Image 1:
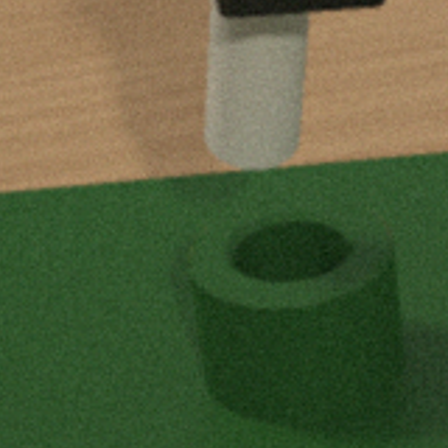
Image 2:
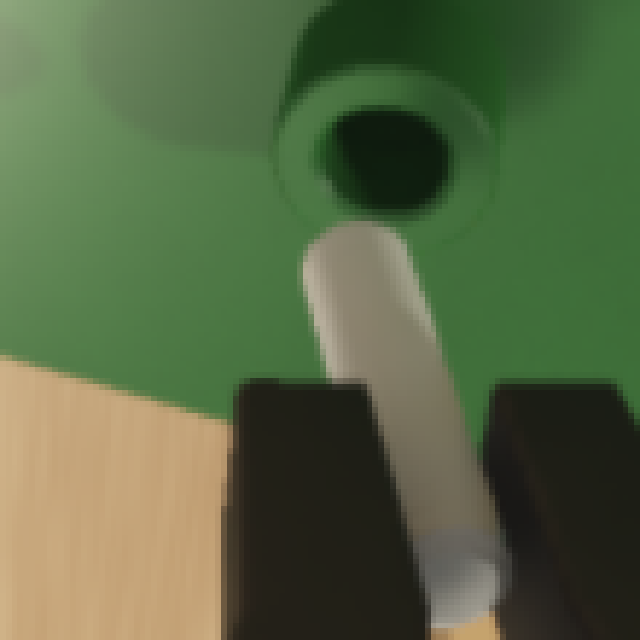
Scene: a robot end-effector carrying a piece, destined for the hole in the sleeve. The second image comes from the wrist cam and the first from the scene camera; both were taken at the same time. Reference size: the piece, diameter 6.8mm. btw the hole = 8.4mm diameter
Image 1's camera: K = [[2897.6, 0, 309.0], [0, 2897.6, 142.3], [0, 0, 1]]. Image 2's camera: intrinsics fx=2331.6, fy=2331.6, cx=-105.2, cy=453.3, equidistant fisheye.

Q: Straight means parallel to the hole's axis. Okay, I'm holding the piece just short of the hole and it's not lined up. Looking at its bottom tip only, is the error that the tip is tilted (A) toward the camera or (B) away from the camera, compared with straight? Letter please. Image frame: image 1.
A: B
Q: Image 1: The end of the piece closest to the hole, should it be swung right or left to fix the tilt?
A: It should be swung right.
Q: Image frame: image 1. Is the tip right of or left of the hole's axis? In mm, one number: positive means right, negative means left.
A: -1.9
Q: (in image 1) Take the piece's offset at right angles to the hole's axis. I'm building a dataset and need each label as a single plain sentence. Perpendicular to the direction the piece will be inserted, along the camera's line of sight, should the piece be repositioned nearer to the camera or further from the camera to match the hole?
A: It should be repositioned nearer to the camera.
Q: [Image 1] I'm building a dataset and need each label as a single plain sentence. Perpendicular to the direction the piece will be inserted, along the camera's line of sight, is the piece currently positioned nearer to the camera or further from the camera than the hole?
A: It is positioned further from the camera.
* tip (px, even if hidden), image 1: [251, 145]
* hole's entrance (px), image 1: [290, 245]
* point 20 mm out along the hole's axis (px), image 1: [261, 2]
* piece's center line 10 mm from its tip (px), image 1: [258, 42]
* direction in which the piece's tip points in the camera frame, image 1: [-0.06, 0.71, 0.70]
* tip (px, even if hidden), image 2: [353, 259]
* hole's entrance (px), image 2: [384, 165]
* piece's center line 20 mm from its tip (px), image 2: [410, 446]
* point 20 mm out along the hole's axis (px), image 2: [349, 356]
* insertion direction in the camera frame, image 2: [0.26, -0.65, 0.71]
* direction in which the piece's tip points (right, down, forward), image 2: [0.00, -0.59, 0.81]
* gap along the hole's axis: 8.3 mm
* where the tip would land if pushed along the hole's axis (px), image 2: [367, 185]
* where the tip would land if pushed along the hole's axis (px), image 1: [263, 243]
